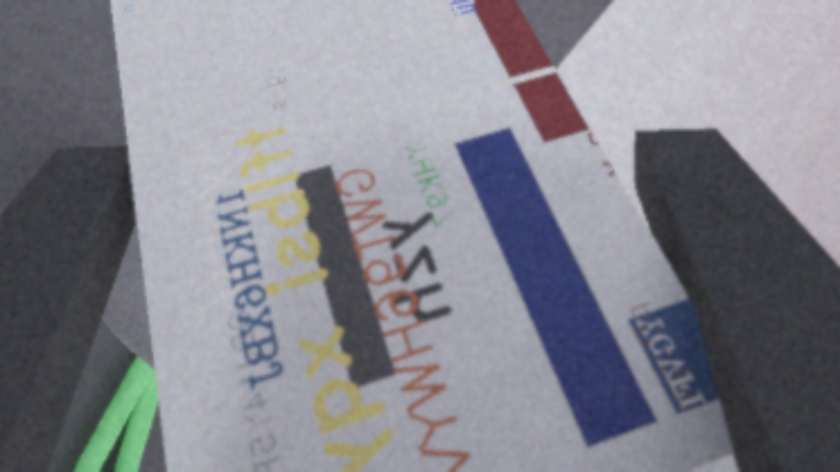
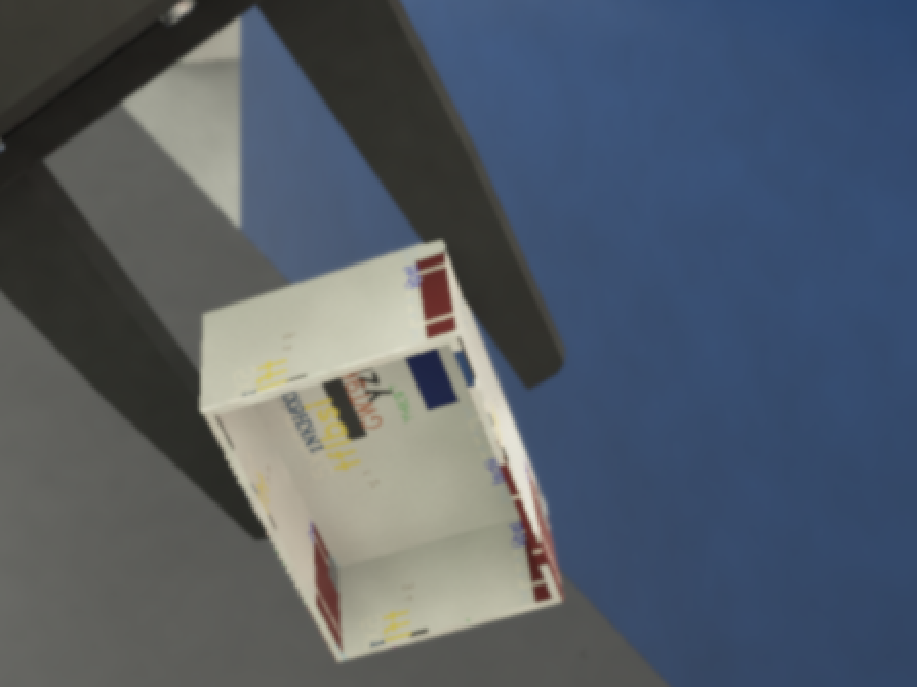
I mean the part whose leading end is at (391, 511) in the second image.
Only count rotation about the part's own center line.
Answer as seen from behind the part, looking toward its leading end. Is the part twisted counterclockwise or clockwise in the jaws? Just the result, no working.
counterclockwise
